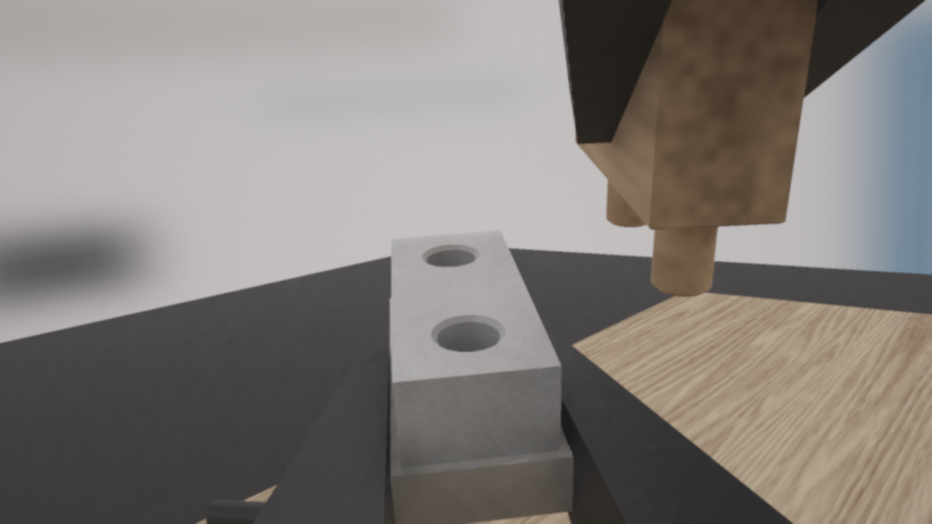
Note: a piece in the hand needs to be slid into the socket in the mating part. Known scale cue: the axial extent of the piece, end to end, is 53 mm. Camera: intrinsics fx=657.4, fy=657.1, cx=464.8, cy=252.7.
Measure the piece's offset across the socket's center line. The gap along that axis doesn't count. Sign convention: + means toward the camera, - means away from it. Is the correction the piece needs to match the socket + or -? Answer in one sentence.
The correction is +.
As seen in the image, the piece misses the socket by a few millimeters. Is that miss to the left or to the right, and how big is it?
To the right, 32 mm
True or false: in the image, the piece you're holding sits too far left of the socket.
False
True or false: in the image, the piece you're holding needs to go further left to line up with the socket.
True
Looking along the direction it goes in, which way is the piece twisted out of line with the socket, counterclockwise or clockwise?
It's twisted 5° clockwise out of line.
